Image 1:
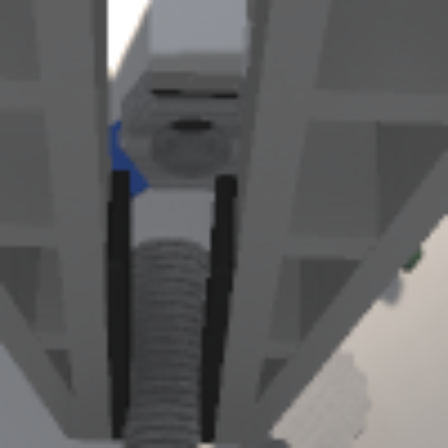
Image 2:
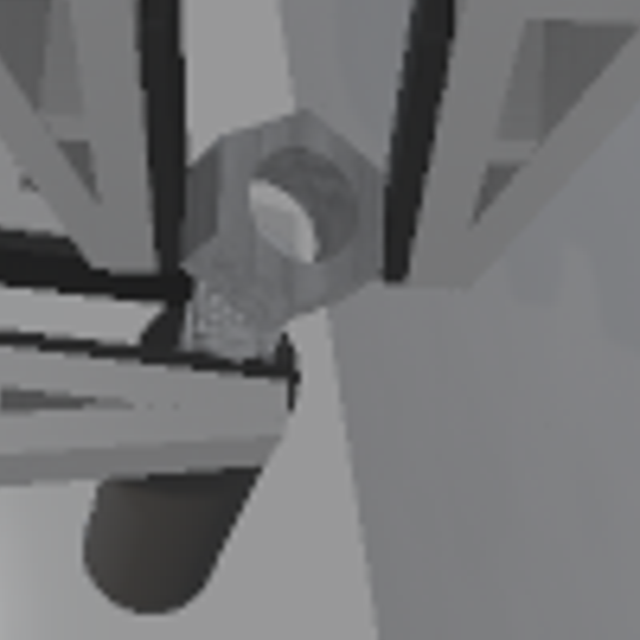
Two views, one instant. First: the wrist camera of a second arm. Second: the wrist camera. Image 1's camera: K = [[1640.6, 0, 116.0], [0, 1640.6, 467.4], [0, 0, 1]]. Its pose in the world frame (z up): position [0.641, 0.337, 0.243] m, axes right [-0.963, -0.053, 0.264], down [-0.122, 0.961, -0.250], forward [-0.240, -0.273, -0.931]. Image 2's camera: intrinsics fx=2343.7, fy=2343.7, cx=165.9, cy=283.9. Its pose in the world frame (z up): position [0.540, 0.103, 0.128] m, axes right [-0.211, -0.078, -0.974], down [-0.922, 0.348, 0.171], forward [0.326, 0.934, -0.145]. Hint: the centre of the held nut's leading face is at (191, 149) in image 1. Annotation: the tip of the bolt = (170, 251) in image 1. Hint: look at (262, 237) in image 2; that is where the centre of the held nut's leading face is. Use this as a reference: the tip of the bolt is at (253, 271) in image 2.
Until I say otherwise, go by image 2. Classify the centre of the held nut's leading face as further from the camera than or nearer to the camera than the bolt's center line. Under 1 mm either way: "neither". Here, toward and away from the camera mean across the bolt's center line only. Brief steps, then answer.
Image 2: leading end at (262, 237), bolt at (253, 271)
Image 1: leading end at (191, 149), bolt at (170, 251)
Let g be the gap along the axis, d the offset away from image 2's camera, and s the offset to the right in image 2
s ≈ -0.3 mm
In image 2 it looks 2.5 mm out along the axis: 0.38 g + 0.92 d = 2.5
In image 1 it looks 10.5 mm out along the axis: 0.91 g - 0.11 d - 0.4 s = 10.5
Solving: g = 11.2 mm, d = -1.9 mm
So: nearer
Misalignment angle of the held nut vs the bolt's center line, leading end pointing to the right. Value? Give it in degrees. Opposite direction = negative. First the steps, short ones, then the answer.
Leading end at (262, 237)
10 mm back along its center line: (324, 187)
If it were straight, that would be at (282, 182)
The difference has a component of 41.0 px to the right
At about 14.7 px/mm, that's 41.0 / 14.7 = 2.8 mm
Its back end leans asin(2.8 / 10) = 16° that way, so its leading end points to the left
So: -16
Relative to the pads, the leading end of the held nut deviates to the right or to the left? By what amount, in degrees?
left, 24°
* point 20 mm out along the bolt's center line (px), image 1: (177, 76)
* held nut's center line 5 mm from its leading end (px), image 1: (191, 114)
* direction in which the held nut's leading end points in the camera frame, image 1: [-0.04, 0.83, -0.56]
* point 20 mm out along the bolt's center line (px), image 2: (293, 167)
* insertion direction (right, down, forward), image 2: [-0.10, 0.35, 0.93]
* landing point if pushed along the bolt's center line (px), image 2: (242, 291)
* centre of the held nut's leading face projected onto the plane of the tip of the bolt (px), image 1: (187, 249)
